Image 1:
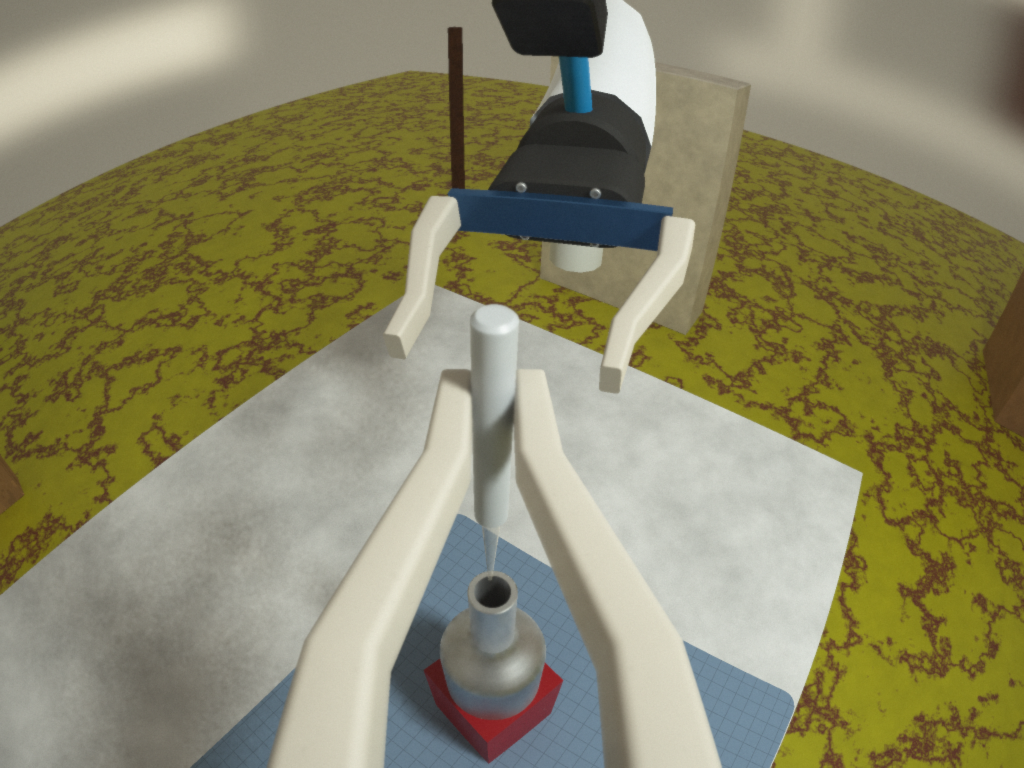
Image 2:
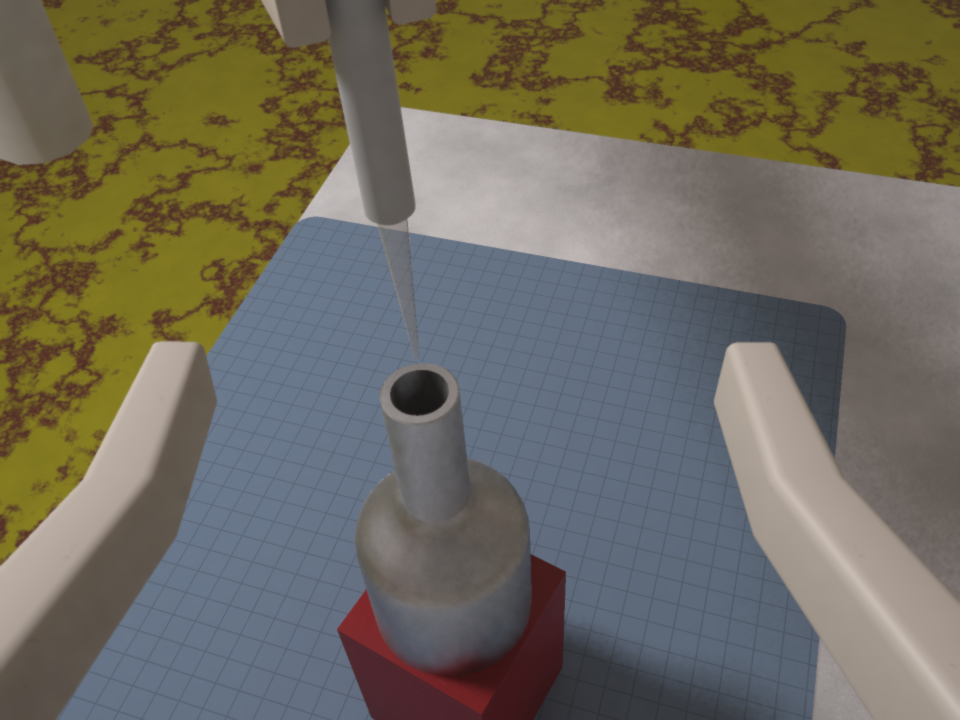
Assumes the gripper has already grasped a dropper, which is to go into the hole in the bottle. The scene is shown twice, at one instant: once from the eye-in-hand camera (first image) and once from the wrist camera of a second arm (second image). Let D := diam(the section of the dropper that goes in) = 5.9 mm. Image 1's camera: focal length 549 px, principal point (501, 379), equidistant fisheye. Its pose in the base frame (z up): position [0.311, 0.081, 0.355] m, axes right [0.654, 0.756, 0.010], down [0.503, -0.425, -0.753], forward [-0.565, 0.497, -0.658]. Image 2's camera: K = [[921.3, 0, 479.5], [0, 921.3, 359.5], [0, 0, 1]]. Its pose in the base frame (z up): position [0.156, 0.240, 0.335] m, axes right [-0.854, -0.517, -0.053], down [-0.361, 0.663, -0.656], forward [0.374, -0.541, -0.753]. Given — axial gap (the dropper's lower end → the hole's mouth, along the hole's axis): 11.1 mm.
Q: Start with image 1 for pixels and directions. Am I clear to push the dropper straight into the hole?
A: Yes. It's lined up and straight, so push it straight in.
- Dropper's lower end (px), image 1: (490, 578)
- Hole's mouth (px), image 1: (492, 591)
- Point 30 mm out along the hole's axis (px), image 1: (492, 549)
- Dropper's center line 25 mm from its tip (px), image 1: (490, 542)
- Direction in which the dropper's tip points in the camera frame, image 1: [-0.02, 0.74, 0.67]
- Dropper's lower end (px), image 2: (416, 356)
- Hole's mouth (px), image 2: (419, 392)
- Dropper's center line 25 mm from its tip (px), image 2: (401, 271)
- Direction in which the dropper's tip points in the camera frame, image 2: [0.07, 0.67, 0.74]
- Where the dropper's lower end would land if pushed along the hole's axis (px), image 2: (422, 389)
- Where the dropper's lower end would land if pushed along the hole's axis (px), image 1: (490, 593)
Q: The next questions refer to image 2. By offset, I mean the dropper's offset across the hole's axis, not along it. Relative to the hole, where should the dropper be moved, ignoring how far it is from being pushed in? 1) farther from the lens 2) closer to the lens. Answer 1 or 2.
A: 2
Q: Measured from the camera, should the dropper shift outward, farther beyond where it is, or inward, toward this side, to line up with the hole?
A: Inward
